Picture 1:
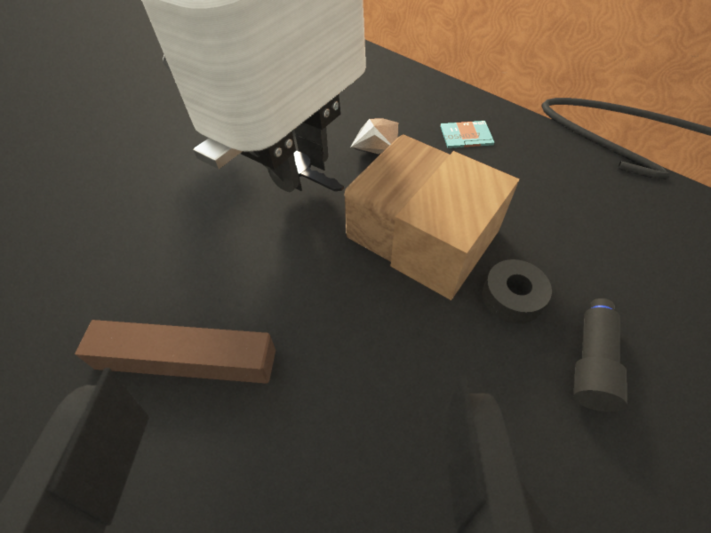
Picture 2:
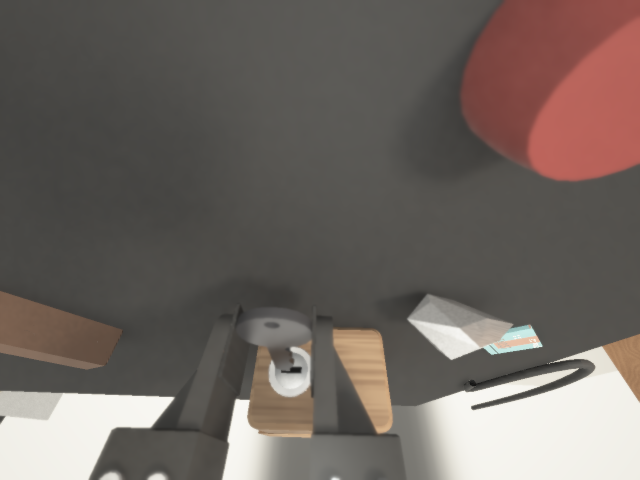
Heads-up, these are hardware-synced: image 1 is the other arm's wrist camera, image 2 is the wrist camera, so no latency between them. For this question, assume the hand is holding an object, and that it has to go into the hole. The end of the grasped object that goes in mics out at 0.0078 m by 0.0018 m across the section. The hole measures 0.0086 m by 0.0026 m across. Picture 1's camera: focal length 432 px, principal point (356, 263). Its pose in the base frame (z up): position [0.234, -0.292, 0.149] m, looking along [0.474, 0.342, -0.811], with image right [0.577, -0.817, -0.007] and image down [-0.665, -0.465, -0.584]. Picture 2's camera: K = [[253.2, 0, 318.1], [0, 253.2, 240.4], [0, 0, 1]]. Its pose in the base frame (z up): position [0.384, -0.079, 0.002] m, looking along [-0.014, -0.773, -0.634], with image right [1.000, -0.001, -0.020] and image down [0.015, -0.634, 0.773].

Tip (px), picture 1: (342, 188)
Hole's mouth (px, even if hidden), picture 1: (358, 197)
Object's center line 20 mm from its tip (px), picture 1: (314, 175)
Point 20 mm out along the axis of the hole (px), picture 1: (329, 182)
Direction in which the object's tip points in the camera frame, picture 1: [0.81, 0.45, -0.38]
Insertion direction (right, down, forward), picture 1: [0.81, 0.47, -0.35]
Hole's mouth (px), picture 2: (291, 369)
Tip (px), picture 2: (287, 368)
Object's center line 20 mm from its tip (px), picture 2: (281, 350)
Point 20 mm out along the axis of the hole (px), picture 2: (287, 356)
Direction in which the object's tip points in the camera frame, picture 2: [-0.01, 0.67, 0.75]
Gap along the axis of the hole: 10.3 mm
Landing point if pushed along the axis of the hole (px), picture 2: (289, 374)
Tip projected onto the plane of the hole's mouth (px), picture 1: (357, 196)
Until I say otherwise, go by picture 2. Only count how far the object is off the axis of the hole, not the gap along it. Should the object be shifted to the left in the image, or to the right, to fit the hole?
It should be shifted to the right.
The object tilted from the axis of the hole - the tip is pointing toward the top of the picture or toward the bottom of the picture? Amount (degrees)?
2 degrees down
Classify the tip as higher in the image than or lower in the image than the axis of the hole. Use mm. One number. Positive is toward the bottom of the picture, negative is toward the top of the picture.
1.6
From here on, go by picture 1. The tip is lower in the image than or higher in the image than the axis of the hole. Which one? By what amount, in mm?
0.5 mm higher
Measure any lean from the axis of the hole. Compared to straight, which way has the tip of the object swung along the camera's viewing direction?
Toward the camera
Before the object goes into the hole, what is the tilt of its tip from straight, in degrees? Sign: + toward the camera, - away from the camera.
+2°
